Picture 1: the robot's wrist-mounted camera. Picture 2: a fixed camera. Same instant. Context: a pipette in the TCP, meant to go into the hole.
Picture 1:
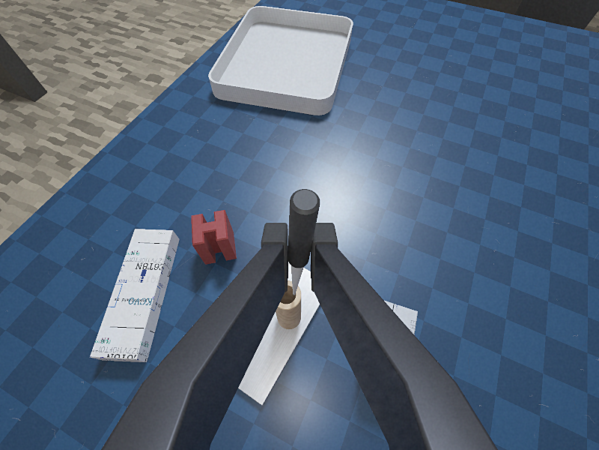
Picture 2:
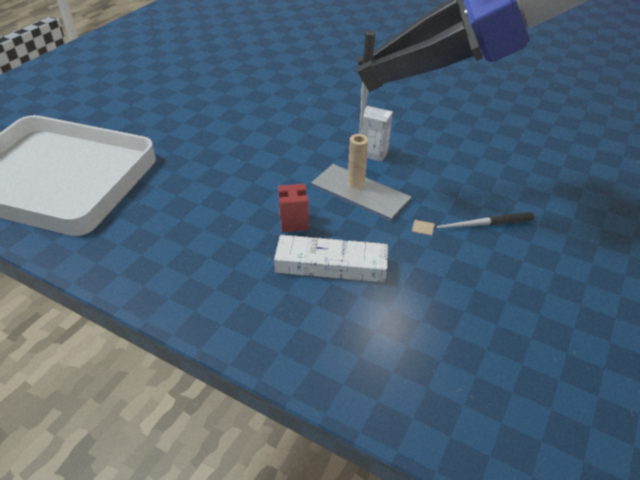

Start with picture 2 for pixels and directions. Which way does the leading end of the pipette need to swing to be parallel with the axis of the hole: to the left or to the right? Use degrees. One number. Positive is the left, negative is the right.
-1.5
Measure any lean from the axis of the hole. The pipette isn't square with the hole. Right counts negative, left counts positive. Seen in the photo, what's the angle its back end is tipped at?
-1.5°
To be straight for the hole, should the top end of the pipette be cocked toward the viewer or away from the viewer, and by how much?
Toward the viewer, 2.8°
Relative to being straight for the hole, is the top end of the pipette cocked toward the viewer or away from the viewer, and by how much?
Away from the viewer, 2.8°
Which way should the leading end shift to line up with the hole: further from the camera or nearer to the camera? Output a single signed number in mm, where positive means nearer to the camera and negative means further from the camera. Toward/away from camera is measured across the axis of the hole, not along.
4.7
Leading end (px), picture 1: (294, 293)
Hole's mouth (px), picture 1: (286, 294)
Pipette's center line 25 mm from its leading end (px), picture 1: (295, 280)
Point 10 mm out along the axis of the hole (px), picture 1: (285, 289)
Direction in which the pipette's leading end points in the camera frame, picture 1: [-0.05, 0.47, 0.88]
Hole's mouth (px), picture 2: (359, 139)
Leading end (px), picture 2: (360, 132)
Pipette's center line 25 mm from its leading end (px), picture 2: (362, 110)
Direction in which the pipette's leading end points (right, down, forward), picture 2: [-0.04, 0.75, 0.66]
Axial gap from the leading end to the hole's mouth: 4.8 mm
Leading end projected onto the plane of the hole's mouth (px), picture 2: (360, 136)
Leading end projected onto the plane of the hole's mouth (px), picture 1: (294, 296)
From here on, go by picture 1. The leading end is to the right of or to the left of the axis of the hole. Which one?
Right
